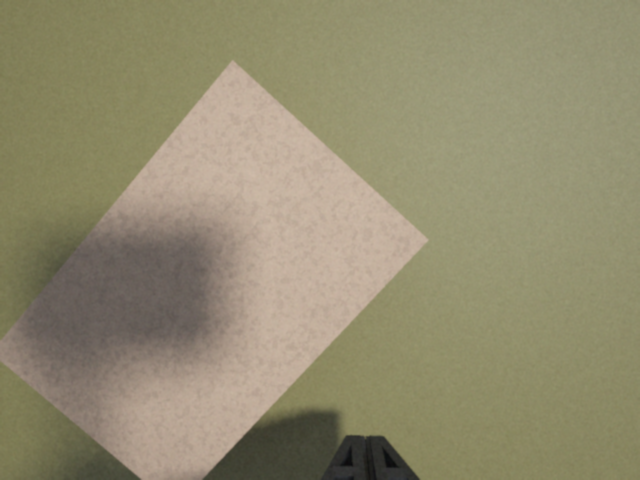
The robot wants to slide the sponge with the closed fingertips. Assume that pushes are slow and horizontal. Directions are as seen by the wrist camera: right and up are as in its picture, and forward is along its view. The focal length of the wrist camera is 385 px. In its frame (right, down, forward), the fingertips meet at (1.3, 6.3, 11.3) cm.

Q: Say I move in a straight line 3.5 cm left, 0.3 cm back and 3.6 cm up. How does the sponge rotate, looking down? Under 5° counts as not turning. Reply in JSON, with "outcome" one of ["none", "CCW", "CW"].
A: {"outcome": "none"}

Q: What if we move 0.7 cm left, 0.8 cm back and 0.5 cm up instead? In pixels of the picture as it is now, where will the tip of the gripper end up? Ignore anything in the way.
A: (340, 452)

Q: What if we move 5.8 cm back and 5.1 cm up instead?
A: (411, 324)
